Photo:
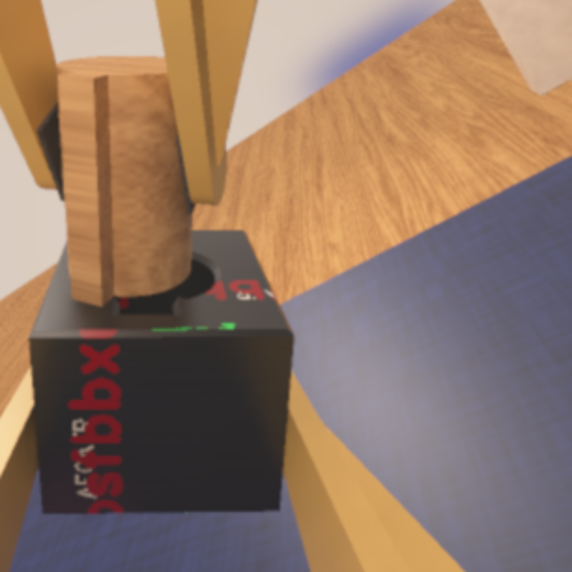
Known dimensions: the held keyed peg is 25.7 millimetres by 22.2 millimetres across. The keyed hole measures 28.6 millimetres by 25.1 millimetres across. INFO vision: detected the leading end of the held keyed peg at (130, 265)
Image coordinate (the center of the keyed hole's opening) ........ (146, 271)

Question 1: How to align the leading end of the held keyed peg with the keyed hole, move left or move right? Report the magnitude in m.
0.0030 m right
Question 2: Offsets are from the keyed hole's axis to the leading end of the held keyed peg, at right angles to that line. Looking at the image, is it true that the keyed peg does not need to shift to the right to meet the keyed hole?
No
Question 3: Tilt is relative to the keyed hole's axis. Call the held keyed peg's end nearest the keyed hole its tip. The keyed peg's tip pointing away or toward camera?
away
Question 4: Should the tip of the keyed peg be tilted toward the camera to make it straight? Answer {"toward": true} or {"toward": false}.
{"toward": true}
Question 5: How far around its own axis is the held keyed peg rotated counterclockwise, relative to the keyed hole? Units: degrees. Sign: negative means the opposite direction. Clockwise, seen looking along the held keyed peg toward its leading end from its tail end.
-27
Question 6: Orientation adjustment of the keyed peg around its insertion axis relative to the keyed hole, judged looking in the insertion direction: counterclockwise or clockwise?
counterclockwise
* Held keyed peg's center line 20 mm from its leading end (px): (128, 159)
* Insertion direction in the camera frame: [0.00, 0.95, 0.32]
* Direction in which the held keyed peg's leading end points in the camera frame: [-0.01, 0.92, 0.39]
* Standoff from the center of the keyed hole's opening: 0.0012 m
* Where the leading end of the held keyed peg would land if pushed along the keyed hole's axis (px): (130, 271)
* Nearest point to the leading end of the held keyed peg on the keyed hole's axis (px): (146, 265)
